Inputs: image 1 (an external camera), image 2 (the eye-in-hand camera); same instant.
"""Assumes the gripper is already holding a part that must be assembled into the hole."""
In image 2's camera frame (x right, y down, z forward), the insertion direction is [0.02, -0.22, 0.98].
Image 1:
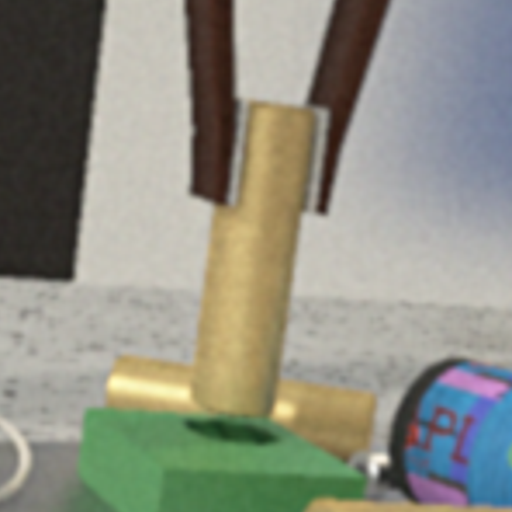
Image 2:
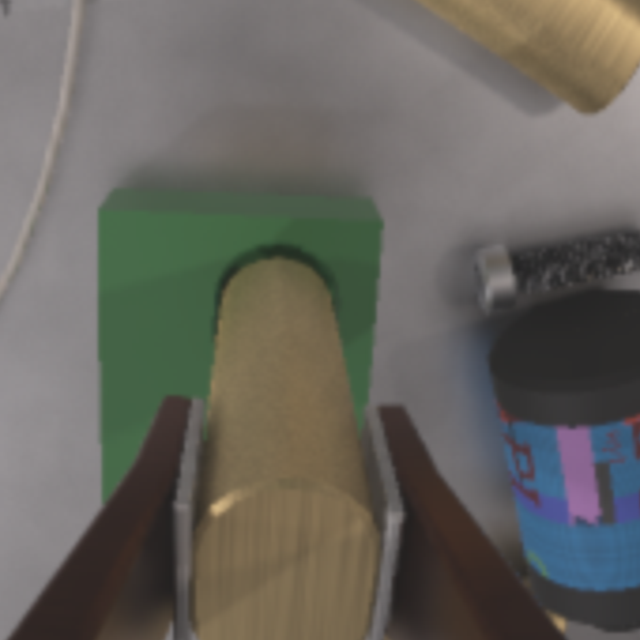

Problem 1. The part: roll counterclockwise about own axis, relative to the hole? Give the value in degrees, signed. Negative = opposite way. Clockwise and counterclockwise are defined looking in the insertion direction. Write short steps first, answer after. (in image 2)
Across its tip, its midline runs from (224, 326) to (325, 331)
Matched to the hole, that would run from (224, 327) to (325, 330)
So it's rolled about 0°
Answer: 0

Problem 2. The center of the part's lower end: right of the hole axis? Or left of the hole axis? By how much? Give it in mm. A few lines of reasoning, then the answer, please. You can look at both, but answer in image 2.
Tip at (275, 329), hole at (276, 321)
Gap along the axis ≈ 7.2 mm
Pushed straight in, it lands at (274, 317)
Its miss has a component of 1.2 px left
Scale that way ≈ 4.61 px/mm
Offset = 1.2 / 4.61 = 0.3 mm
Answer: 0.3 mm left

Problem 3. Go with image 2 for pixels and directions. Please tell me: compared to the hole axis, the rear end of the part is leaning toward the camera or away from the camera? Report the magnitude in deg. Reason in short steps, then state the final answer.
If it were straight, the part would be seen about 21° from end-on
It's seen about 21° from end-on
Its rear end leans 21 - 21 = 0°
Answer: 0°
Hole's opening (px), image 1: (230, 430)
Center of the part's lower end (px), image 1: (231, 406)
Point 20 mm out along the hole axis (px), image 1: (239, 365)
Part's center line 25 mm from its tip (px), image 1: (242, 324)
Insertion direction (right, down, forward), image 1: [-0.12, 0.98, 0.17]
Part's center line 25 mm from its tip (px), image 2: (277, 377)
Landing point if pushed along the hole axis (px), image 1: (228, 429)
